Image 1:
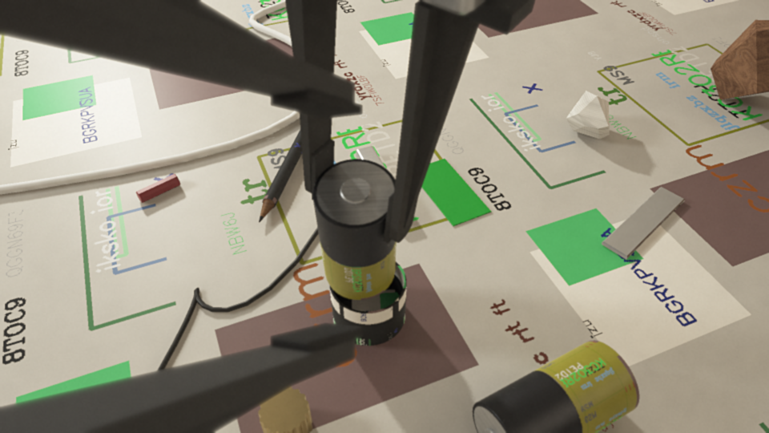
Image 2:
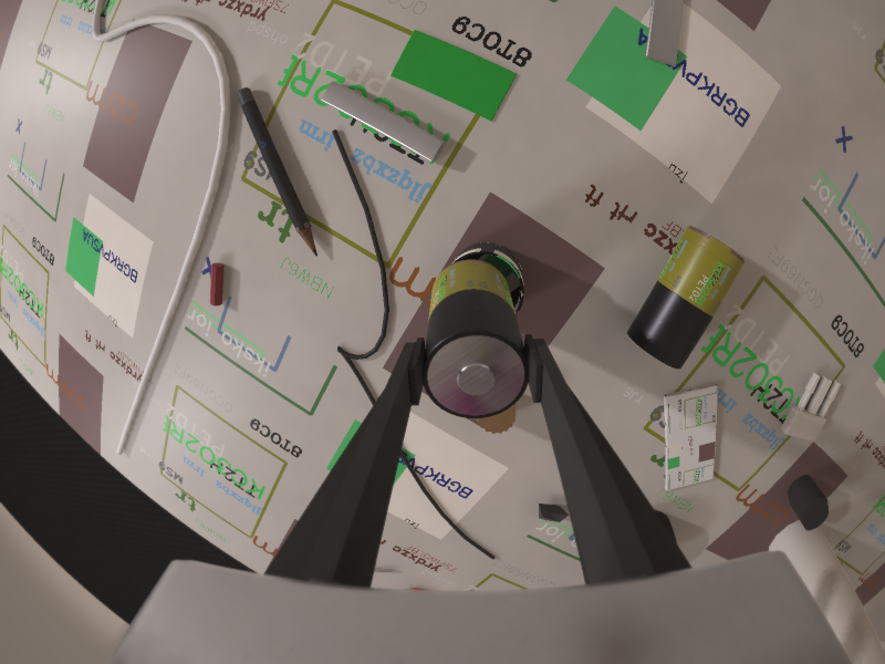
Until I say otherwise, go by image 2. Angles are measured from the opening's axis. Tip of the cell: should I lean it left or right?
Right.
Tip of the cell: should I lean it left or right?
Right.
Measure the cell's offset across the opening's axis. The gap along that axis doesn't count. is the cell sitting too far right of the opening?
no
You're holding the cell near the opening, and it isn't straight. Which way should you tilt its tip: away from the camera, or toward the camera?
away
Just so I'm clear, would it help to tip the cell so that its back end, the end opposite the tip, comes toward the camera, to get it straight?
Yes
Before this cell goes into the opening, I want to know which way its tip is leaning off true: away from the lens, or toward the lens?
Toward the lens
